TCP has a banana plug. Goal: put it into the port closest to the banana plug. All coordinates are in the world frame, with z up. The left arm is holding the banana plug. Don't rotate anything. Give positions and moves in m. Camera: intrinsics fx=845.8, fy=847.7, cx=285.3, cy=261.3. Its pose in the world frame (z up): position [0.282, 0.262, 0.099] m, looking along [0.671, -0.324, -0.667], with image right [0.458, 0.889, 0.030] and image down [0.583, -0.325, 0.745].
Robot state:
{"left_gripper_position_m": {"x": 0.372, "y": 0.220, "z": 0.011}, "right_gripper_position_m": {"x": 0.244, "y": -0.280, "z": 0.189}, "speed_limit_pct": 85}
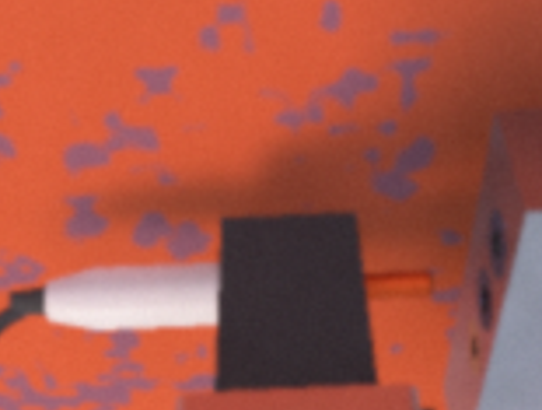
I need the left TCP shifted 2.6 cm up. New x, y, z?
{"x": 0.372, "y": 0.220, "z": 0.037}
